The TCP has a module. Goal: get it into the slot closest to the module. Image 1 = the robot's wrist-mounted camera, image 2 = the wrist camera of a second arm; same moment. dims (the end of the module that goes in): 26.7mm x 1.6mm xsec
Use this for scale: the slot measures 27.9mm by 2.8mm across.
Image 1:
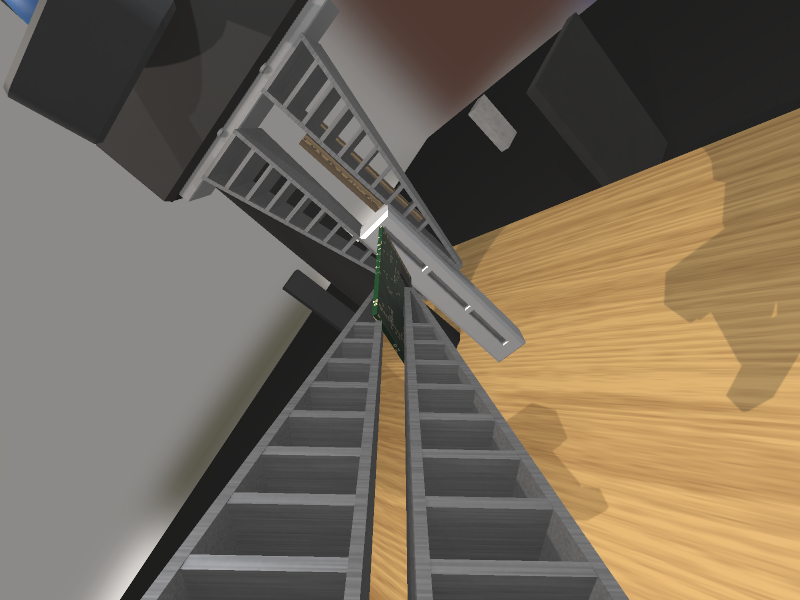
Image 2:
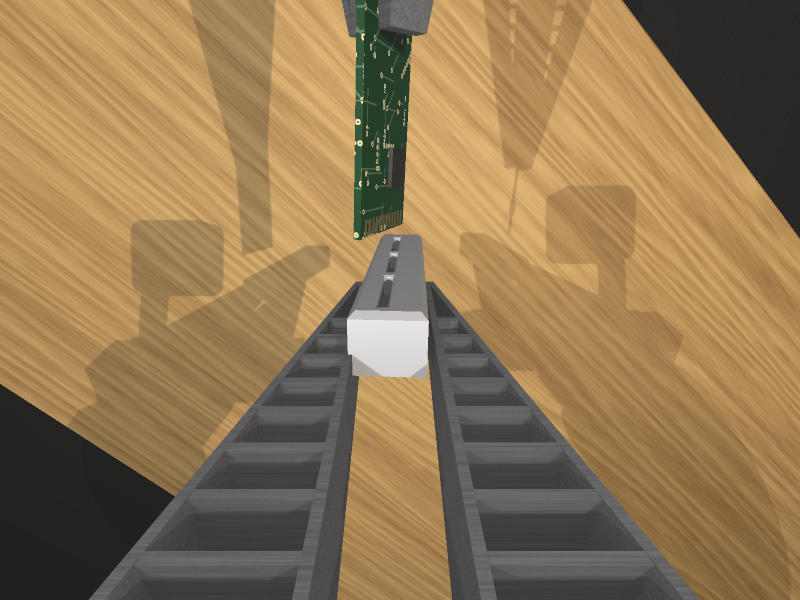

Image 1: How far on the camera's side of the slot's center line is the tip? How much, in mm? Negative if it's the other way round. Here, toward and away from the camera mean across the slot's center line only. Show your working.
Image 1: tip at (395, 252), slot at (404, 249)
Image 2: tip at (380, 231), slot at (385, 289)
Let g be the gap along the axis, d the offset away from image 1's camera, and s the offset to the right in image 1
s ≈ -4.0 mm
In image 1 it looks 0.8 mm out along the axis: 0.39 g + 0.92 d + 0.02 s = 0.8
In image 2 it looks 13.7 mm out along the axis: 0.96 g + 0.22 d + 0.2 s = 13.7
Solving: g = 16.5 mm, d = -6.0 mm
=> +6.0
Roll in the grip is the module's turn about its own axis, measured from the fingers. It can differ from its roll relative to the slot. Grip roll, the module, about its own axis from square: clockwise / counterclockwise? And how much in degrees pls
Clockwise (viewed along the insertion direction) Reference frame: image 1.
counterclockwise, 28°
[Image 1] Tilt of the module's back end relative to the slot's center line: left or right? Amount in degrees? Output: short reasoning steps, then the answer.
Tip at (395, 252)
50 mm back along its center line: (396, 317)
If it were straight, that would be at (400, 313)
The difference has a component of 4.3 px left
At about 3.09 px/mm, that's 4.3 / 3.09 = 1.4 mm
Its back end leans asin(1.4 / 50) = 2° that way, so its tip points right
=> left, 2°
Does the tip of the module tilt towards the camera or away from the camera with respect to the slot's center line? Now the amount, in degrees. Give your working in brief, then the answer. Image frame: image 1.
Tip at (395, 252)
50 mm back along its center line: (396, 317)
If it were straight, that would be at (400, 313)
The difference has a component of 3.2 px away from the camera
At about 2.63 px/mm, that's 3.2 / 2.63 = 1.2 mm
Its back end leans asin(1.2 / 50) = 1° that way, so its tip points towards the camera
=> towards, 1°
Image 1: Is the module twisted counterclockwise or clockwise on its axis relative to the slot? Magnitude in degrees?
clockwise, 18°
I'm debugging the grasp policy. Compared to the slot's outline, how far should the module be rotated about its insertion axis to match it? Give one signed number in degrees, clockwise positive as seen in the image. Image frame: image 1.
-18°
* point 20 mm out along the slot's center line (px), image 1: (406, 267)
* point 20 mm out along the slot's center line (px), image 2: (385, 212)
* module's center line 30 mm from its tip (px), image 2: (385, 90)
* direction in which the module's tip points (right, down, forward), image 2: [-0.04, 0.94, 0.33]
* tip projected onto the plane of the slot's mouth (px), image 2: (381, 297)
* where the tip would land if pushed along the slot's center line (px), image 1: (394, 238)
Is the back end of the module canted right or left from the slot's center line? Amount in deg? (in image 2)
right, 2°
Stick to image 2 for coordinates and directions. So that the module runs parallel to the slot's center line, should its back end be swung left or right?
left
